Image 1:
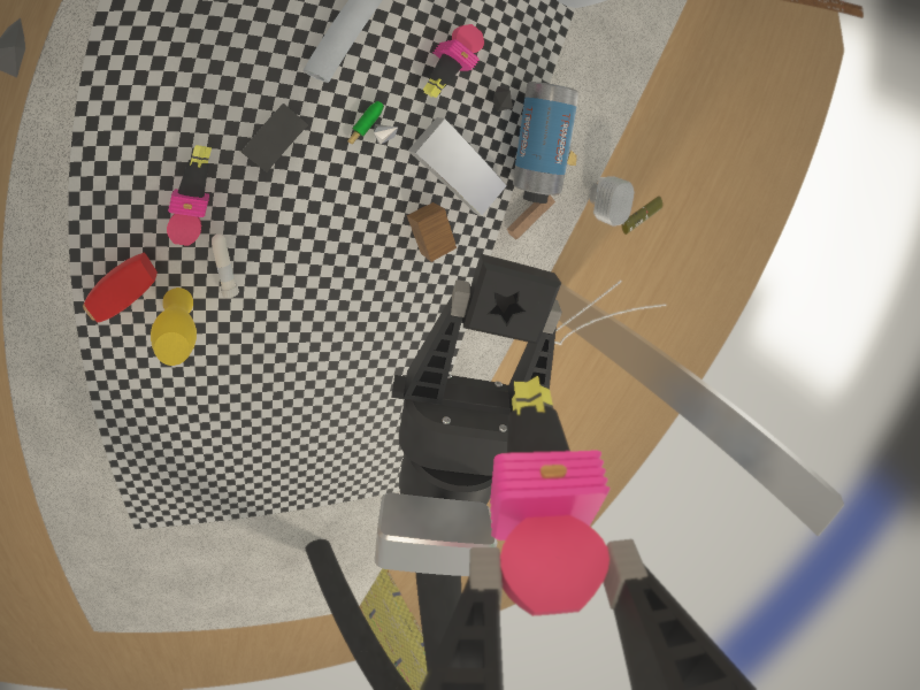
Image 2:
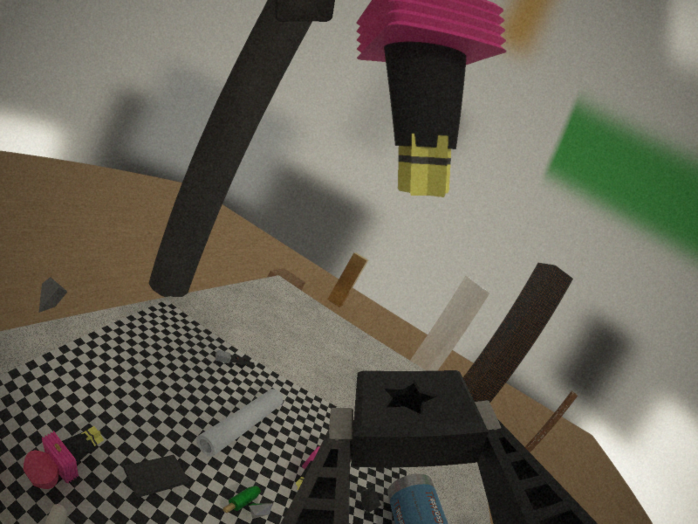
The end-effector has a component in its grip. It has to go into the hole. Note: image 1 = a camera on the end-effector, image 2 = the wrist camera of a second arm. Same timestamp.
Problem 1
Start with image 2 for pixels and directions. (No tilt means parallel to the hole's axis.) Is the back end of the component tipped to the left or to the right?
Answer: right
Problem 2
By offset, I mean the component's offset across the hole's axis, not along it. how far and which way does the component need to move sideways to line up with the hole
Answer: 0.6 mm left
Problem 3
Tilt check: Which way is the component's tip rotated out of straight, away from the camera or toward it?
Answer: The tip is rotated 9.9° away from the camera.
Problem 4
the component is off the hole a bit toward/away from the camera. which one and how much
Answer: toward, 2.3 mm
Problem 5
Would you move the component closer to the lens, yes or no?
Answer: No
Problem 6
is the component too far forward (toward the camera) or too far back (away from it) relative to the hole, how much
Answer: too far forward, 2.3 mm
